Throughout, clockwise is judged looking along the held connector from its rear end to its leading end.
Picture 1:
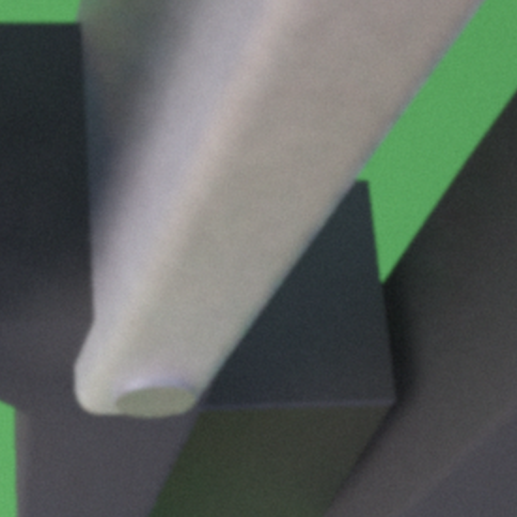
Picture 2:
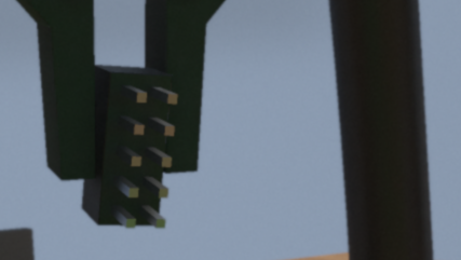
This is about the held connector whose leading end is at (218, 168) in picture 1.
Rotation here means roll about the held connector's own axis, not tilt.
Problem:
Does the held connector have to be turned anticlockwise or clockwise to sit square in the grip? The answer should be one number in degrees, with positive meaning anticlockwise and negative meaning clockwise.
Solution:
-5
